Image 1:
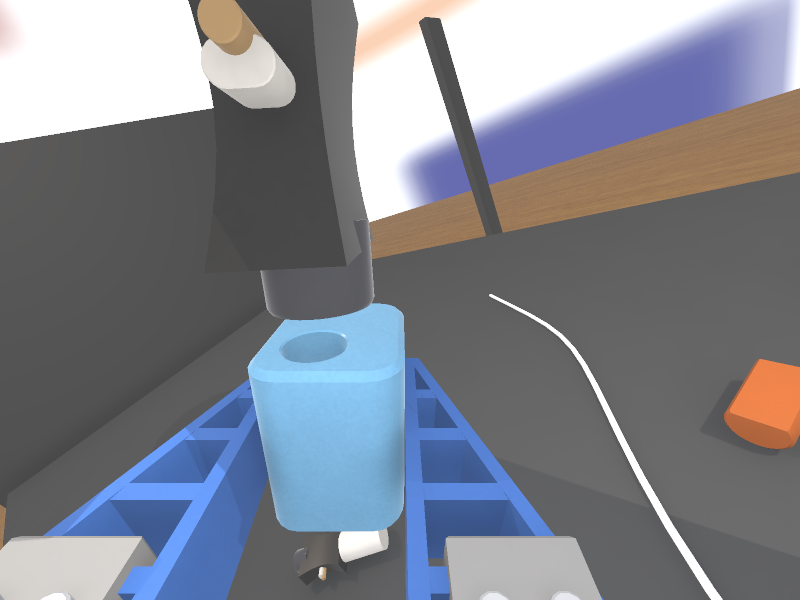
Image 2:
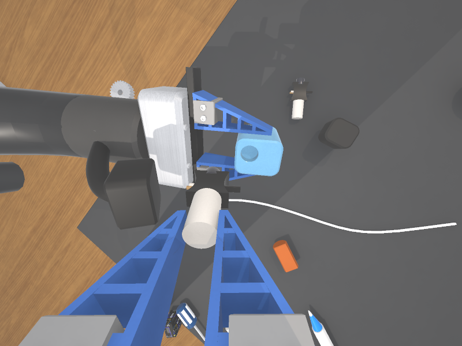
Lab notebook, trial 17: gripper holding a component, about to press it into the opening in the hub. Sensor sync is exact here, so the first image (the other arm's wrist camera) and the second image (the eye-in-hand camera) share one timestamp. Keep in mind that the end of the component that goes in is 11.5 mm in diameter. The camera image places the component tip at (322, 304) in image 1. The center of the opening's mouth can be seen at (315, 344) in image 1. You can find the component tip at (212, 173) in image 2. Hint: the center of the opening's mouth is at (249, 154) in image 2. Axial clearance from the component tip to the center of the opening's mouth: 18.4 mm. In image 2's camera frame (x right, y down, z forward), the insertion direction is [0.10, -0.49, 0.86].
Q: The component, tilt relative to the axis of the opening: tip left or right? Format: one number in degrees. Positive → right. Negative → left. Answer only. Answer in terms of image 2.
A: -5
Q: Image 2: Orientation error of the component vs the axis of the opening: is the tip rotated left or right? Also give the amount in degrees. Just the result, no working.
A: 5° left
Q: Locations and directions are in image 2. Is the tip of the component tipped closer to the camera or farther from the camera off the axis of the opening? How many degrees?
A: 4° farther
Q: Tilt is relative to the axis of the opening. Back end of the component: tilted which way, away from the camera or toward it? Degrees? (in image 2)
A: Toward the camera, 4°
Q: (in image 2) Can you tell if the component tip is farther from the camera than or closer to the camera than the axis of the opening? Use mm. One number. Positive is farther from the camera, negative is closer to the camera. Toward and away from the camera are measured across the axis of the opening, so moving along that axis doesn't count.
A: 12.2
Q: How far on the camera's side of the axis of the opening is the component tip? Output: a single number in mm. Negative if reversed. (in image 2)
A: -12.2
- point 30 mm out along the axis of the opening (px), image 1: (298, 188)
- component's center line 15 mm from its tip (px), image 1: (305, 158)
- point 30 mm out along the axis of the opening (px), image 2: (248, 174)
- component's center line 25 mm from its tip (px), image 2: (208, 193)
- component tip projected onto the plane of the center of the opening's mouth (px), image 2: (217, 161)
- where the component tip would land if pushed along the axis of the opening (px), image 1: (334, 435)
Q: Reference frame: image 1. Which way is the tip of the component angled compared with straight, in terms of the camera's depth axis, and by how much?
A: Toward the camera, 6°
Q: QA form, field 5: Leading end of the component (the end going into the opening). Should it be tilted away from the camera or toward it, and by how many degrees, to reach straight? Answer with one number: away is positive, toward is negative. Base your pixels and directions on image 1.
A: 6°
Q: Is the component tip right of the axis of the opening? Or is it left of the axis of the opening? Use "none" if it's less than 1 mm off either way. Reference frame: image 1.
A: right
